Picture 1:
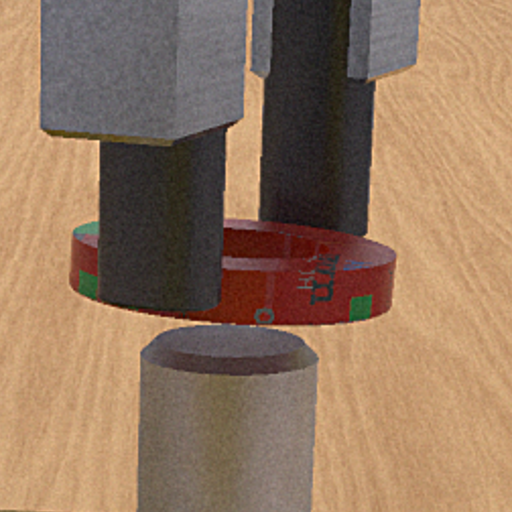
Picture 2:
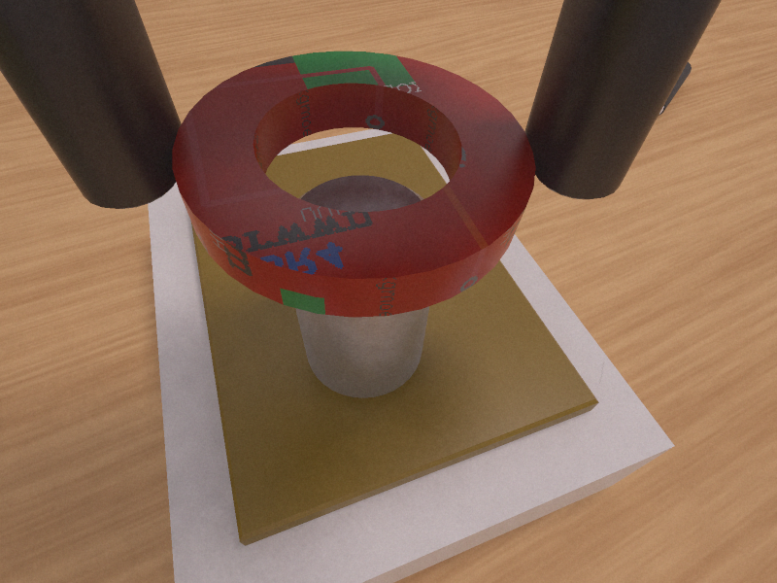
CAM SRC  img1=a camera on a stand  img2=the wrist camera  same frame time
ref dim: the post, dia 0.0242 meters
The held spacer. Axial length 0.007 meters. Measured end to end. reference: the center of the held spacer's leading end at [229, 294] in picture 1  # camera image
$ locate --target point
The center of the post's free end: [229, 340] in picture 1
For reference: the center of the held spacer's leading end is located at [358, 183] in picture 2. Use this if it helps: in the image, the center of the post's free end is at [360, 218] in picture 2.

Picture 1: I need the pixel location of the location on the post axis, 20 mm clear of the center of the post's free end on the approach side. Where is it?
[235, 192]
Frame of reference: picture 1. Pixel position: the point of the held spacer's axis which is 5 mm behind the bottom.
[232, 257]
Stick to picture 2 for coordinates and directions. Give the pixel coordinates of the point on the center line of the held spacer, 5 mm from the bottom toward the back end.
[359, 152]
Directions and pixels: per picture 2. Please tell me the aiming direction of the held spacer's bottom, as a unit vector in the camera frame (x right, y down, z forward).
[-0.07, 0.58, 0.81]
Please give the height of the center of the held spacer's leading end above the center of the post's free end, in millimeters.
6 mm
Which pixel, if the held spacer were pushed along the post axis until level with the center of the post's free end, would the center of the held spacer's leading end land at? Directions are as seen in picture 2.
[359, 217]
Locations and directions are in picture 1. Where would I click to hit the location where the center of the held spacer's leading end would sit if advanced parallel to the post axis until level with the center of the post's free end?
[228, 340]
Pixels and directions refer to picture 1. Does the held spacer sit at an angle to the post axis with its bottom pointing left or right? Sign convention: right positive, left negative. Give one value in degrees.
-2.6
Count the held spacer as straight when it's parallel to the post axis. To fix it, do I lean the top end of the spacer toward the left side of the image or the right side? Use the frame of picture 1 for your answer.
Left side
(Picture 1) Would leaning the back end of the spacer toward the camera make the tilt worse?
No
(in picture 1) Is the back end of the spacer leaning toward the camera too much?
No
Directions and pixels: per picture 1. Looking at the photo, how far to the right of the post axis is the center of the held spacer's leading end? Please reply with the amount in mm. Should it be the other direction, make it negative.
0
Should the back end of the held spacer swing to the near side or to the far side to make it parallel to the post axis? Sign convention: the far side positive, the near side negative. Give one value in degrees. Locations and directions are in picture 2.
1.9
